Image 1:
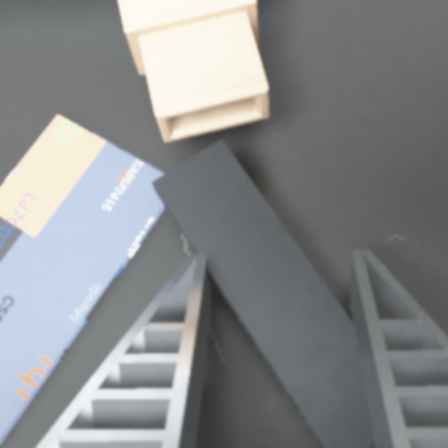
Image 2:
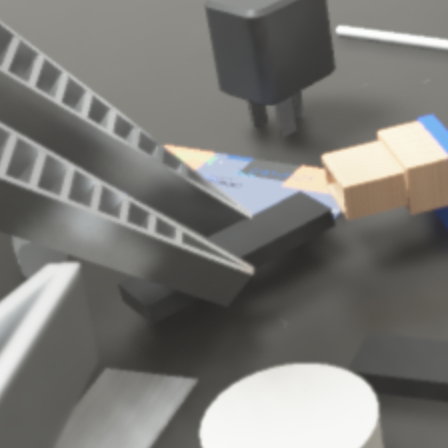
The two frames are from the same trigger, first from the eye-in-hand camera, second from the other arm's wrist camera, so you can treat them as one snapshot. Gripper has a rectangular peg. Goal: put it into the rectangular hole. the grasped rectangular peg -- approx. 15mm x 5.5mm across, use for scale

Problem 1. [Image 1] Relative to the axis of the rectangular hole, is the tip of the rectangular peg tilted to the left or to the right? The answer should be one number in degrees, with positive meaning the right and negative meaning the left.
-20

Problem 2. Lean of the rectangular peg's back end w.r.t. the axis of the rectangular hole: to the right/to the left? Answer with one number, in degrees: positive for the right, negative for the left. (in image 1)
20

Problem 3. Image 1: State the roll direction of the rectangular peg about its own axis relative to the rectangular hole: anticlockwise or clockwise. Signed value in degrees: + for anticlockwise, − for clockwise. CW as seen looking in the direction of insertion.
0

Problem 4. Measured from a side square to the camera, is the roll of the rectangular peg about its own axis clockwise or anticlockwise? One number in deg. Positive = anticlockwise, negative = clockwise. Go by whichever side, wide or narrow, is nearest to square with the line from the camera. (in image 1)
-7

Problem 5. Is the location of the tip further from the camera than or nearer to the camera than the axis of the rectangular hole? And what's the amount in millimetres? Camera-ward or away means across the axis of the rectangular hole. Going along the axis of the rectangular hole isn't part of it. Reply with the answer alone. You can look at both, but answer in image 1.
further, 9 mm

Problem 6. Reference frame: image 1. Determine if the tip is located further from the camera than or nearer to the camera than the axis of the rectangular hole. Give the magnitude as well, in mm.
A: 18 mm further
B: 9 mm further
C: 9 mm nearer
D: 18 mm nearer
B

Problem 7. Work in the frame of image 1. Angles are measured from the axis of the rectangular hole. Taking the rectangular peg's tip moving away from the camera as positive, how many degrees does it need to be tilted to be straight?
3°

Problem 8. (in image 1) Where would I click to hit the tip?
(188, 166)

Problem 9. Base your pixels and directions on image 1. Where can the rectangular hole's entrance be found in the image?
(215, 117)

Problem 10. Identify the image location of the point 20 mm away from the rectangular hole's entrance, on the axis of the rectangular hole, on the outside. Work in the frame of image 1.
(241, 220)

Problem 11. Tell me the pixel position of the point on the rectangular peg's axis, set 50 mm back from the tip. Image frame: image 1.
(350, 403)

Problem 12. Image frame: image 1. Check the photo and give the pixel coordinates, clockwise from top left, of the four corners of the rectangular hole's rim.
(170, 119), (256, 99), (257, 115), (174, 135)

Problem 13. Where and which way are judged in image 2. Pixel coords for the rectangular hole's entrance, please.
(334, 187)

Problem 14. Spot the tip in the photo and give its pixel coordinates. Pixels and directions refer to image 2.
(317, 207)

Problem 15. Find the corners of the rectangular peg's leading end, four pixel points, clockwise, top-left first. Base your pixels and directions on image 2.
(300, 190), (332, 208), (335, 225), (303, 207)

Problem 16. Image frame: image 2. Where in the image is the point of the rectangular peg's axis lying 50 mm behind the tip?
(158, 291)

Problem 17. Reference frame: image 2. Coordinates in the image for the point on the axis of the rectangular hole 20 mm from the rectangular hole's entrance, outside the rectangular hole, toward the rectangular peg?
(261, 206)

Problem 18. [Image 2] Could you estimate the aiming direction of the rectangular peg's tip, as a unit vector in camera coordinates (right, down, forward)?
[0.75, -0.39, 0.53]

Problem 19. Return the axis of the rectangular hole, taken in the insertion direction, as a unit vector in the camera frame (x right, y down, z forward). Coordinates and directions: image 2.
[0.93, -0.23, 0.28]

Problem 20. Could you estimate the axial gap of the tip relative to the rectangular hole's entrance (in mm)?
4 mm

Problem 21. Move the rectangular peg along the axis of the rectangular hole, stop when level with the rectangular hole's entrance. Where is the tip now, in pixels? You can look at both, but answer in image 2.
(331, 204)

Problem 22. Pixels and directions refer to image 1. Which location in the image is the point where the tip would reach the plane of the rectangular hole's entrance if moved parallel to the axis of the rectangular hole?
(184, 148)

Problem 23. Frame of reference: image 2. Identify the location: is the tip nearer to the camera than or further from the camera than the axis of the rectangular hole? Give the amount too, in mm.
further, 10 mm

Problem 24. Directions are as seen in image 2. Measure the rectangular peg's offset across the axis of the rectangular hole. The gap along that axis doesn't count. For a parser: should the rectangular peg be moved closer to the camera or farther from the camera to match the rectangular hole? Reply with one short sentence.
It should be moved closer to the camera.
